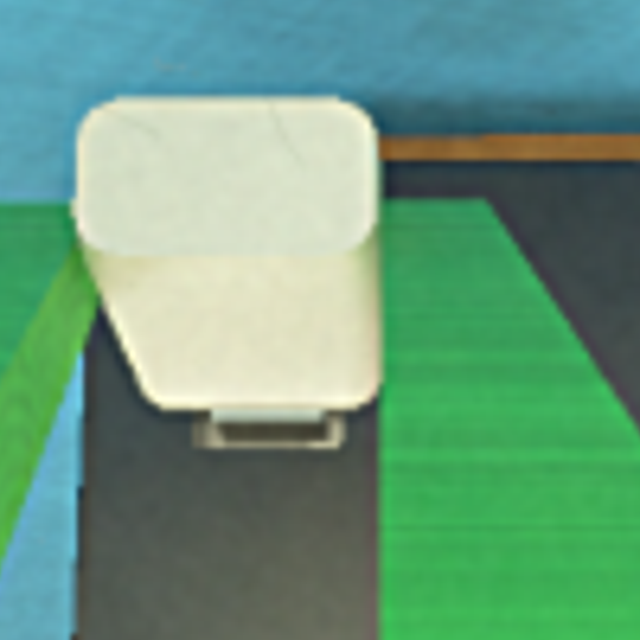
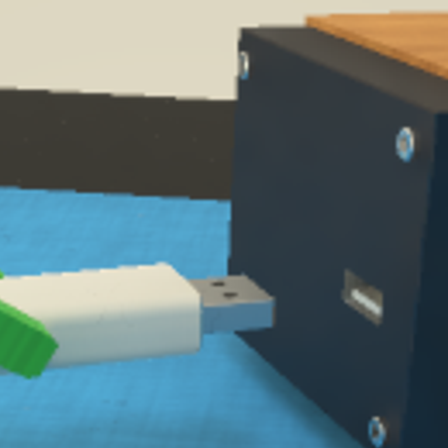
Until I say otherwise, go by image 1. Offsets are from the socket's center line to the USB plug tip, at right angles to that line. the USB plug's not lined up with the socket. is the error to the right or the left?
to the right
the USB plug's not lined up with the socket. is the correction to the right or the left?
to the left
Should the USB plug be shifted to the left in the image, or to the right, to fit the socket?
It should be shifted to the left.
